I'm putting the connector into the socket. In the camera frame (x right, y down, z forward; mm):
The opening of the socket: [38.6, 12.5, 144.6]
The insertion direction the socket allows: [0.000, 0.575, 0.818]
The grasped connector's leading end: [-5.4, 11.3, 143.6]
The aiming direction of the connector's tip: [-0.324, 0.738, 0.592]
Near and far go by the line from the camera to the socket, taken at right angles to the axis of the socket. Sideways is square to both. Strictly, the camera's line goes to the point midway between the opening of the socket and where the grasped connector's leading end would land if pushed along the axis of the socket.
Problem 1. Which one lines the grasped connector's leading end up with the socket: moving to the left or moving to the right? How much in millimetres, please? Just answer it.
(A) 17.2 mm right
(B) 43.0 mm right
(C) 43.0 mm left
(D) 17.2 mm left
B

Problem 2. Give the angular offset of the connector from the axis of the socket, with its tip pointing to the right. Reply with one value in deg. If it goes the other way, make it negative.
-14.9

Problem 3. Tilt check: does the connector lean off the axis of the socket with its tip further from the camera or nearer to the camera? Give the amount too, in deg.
19.9° nearer
